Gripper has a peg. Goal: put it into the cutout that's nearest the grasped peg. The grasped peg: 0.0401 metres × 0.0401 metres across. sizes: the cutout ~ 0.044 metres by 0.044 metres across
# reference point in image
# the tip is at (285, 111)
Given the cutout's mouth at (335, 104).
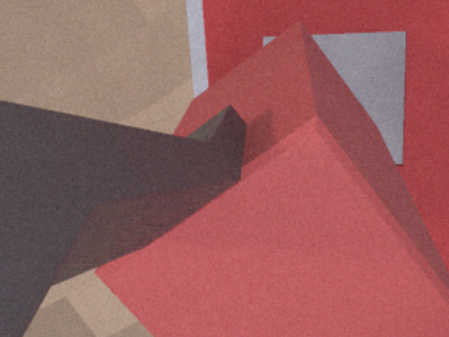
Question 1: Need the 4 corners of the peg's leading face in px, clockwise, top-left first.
(198, 99), (298, 24), (371, 124), (272, 191)
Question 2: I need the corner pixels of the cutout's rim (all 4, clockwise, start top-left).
(262, 37), (407, 31), (403, 166), (268, 171)
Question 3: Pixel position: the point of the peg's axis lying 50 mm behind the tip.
(285, 170)
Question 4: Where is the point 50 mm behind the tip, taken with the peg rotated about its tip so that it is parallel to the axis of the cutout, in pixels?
(290, 173)
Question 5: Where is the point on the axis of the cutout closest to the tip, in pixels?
(337, 109)
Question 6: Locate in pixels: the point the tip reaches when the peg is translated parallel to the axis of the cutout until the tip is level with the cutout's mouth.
(284, 106)
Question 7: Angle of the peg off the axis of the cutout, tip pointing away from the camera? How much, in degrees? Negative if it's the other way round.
+1.1
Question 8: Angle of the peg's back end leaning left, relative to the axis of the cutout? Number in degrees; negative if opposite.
+1.1
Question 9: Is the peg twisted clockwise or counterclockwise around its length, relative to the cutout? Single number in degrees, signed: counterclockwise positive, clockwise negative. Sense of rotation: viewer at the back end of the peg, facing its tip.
+34.6
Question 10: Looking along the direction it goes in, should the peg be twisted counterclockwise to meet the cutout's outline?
No.
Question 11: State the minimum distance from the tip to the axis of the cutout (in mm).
16.1 mm
